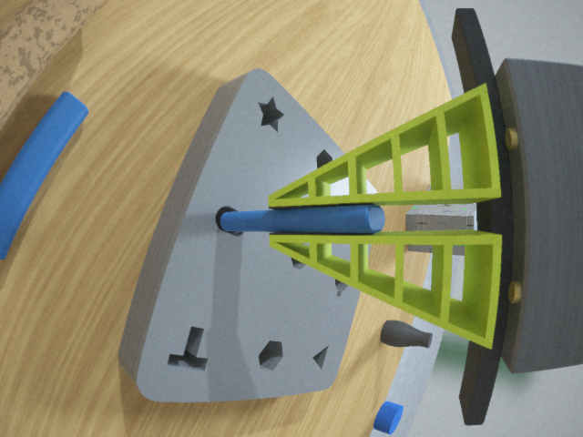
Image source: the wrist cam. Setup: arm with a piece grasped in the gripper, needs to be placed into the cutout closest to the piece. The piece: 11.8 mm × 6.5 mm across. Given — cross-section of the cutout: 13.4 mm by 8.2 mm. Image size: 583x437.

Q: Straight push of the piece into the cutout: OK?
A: No. Tilt the piece's tail end 3 deg toward the bottom of the picture, pivoting on its tip. Roll it 23 deg clockwise, as seen from its tail end. Then slide it straight in.
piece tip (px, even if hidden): (232, 221)
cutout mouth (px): (231, 221)
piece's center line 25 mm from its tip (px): (287, 220)
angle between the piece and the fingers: 17 deg
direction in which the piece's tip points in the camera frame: [-0.78, 0.02, 0.63]

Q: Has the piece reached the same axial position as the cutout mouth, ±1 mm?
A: yes
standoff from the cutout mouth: 0.4 mm
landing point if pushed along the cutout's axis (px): (231, 221)
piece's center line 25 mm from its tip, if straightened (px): (285, 225)
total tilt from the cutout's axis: 4 deg
